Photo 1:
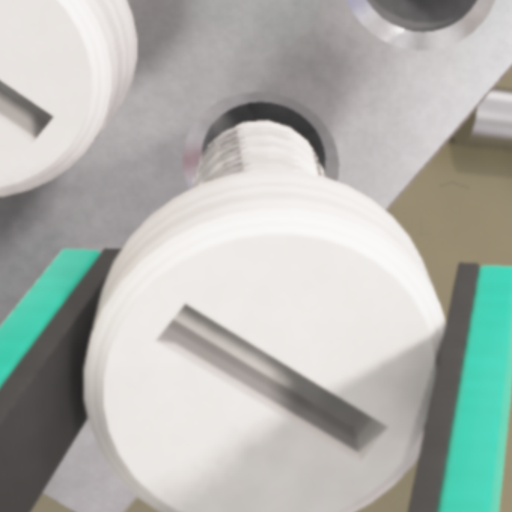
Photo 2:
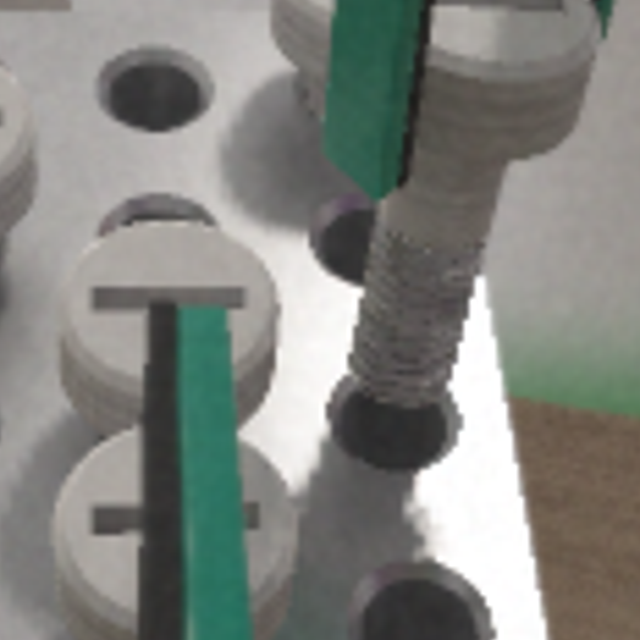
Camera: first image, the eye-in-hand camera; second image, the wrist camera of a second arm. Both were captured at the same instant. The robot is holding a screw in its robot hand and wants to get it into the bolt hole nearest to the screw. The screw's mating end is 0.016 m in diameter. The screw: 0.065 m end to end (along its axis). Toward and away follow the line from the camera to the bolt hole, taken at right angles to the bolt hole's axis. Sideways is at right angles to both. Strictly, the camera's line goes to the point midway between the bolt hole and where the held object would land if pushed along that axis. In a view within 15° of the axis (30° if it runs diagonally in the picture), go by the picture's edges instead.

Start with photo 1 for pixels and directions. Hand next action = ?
Swing the screw's rear end 7 degrees left and 8 degrees away from the camera, pivoting on its tip. Shift the screw 0.5 mm left and 1.6 mm away from the camera. Then guide it straight in.

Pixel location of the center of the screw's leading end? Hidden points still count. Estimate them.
[259, 179]

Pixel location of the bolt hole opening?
[261, 164]

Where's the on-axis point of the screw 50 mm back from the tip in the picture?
[270, 321]

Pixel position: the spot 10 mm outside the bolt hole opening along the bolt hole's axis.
[250, 191]

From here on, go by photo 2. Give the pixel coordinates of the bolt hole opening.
[394, 416]

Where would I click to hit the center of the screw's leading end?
[400, 370]

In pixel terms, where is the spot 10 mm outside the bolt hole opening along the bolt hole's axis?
[401, 377]

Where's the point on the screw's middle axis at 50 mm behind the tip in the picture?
[462, 94]

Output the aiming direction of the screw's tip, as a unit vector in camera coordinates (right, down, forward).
[-0.13, 0.79, 0.59]

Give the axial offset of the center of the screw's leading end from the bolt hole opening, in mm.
9.3 mm

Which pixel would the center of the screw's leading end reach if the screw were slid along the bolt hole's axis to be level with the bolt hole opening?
[393, 406]

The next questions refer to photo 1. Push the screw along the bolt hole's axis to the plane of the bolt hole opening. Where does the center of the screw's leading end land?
[269, 154]

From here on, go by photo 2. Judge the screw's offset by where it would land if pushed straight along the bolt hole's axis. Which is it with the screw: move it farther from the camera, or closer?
Move it closer to the camera, 1.7 mm.

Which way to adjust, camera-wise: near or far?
Near.
